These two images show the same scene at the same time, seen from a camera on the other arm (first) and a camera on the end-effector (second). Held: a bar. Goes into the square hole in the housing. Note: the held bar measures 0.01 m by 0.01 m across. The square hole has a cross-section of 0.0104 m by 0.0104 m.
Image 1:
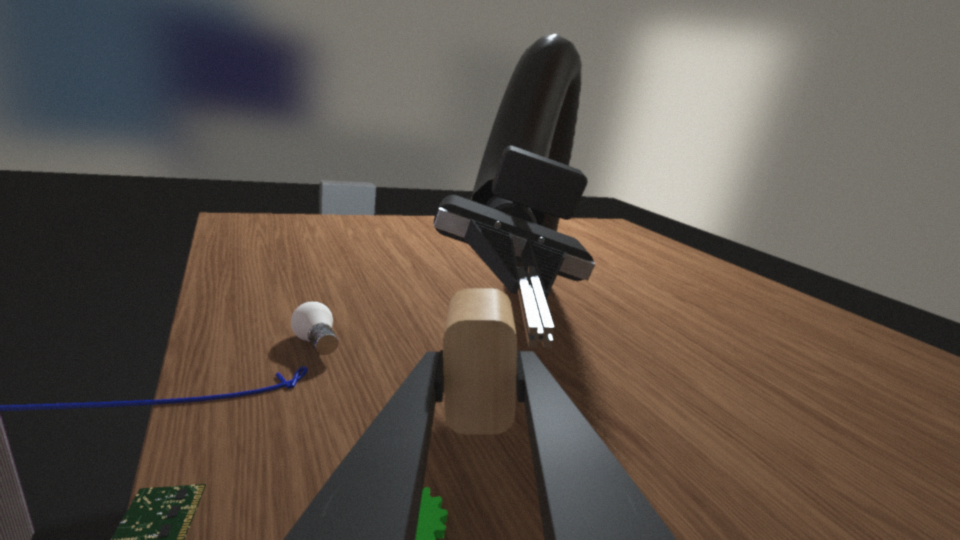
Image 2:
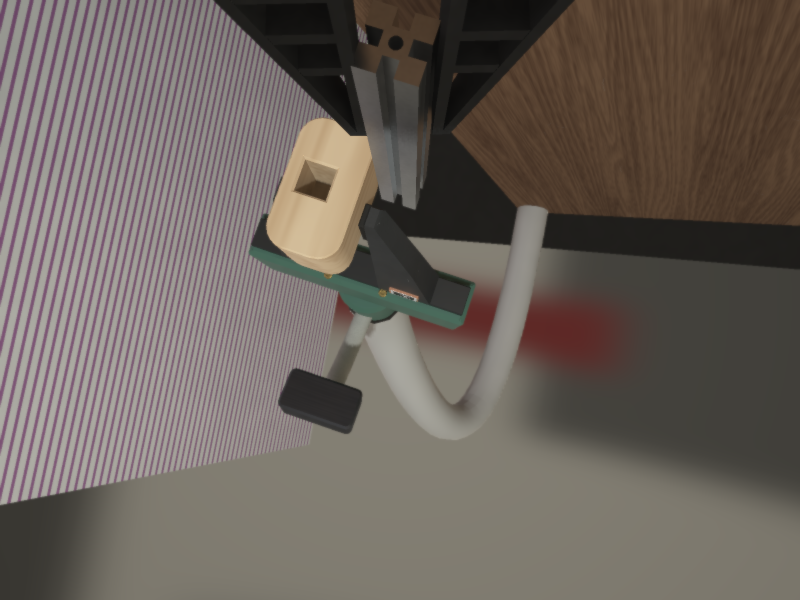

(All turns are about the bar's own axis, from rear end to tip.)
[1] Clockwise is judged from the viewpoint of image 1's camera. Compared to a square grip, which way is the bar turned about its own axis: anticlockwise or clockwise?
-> Anticlockwise
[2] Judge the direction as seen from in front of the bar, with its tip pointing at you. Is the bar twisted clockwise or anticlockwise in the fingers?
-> Anticlockwise
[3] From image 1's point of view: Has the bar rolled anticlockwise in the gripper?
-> Yes
